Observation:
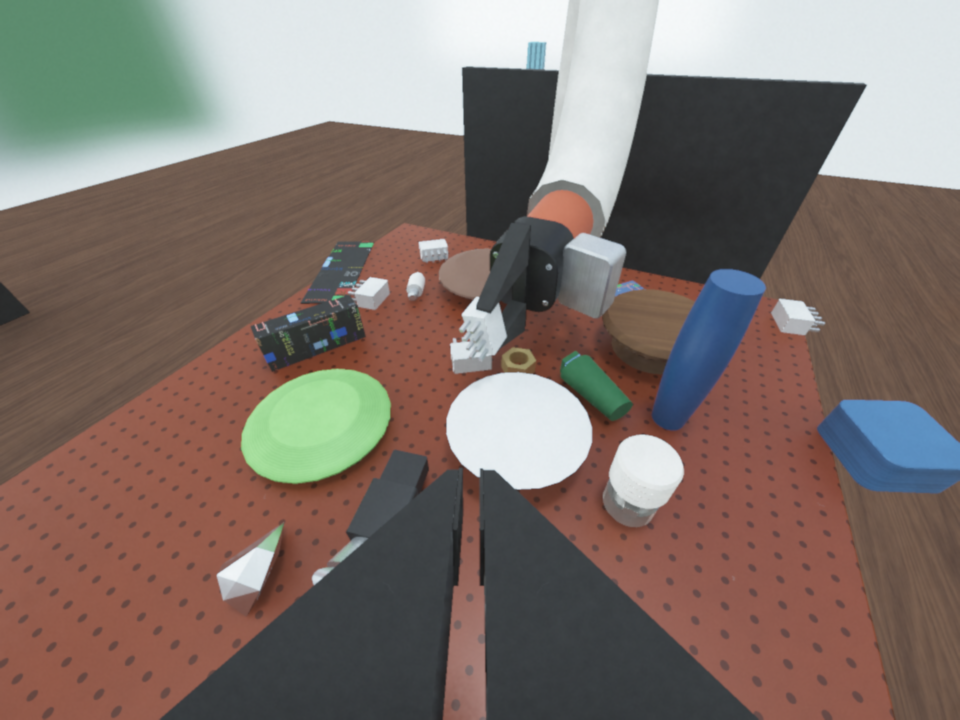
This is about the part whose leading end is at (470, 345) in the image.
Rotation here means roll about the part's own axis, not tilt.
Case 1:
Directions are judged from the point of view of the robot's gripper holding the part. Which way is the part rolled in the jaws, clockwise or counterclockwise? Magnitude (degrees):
Clockwise, 12 degrees
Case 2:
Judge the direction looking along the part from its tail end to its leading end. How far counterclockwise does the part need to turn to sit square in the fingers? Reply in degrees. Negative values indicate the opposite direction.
12
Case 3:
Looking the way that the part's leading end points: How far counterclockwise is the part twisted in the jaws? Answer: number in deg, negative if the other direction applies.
-12
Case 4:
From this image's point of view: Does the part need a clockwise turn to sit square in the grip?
Yes
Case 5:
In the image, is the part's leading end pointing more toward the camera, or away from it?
Toward
